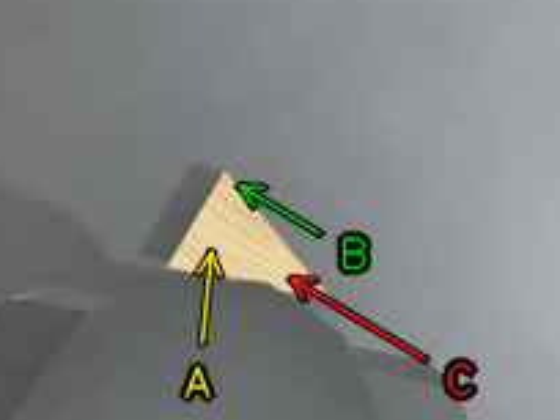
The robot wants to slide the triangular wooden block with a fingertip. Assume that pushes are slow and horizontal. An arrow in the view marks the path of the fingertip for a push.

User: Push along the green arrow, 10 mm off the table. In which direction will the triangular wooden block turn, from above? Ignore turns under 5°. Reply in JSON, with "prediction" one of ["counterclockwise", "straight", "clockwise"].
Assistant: {"prediction": "counterclockwise"}

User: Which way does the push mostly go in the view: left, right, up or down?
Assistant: left

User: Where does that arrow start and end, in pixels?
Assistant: From (319, 233) to (240, 186)
